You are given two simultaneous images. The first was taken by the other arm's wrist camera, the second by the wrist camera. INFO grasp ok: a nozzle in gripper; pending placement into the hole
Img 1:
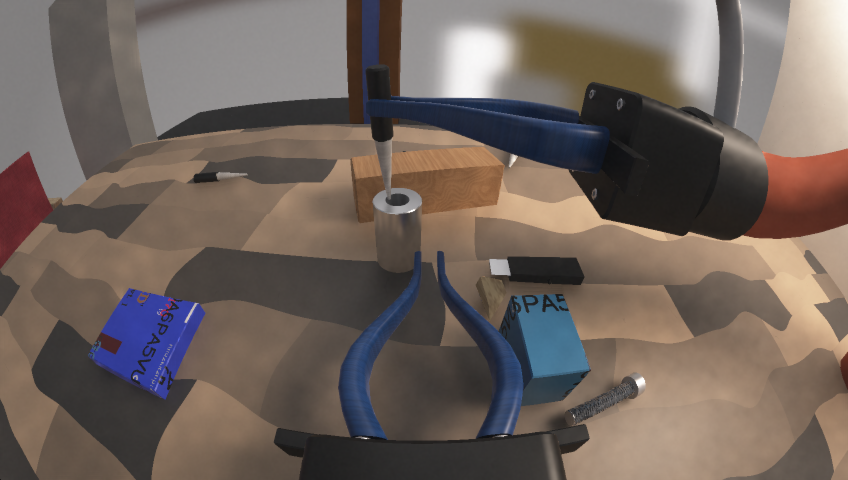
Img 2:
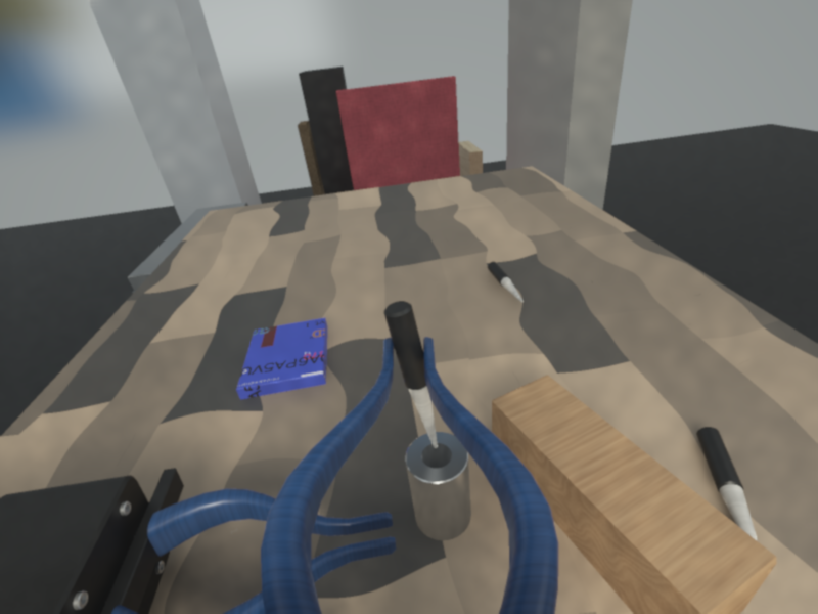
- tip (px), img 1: (389, 198)
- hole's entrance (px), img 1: (397, 199)
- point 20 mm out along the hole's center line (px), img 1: (396, 166)
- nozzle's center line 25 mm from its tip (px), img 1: (385, 158)
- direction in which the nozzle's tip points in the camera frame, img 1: [0.00, 0.71, 0.70]
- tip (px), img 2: (435, 446)
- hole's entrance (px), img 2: (436, 455)
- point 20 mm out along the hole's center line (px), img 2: (432, 422)
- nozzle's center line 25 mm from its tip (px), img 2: (424, 404)
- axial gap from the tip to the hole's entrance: 0.3 mm
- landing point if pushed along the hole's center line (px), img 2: (435, 446)
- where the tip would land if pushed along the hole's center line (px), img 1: (389, 198)

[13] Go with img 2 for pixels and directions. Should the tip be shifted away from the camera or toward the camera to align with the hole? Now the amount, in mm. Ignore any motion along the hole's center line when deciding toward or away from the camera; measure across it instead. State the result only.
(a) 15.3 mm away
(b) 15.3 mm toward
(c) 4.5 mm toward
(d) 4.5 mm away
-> c

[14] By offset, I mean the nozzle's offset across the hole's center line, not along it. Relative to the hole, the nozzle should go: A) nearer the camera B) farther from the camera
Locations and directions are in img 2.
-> A

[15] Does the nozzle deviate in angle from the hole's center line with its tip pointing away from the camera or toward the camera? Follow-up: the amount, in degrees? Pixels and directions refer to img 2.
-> 2 deg toward

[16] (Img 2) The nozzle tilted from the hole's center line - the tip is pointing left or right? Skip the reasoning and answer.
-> right
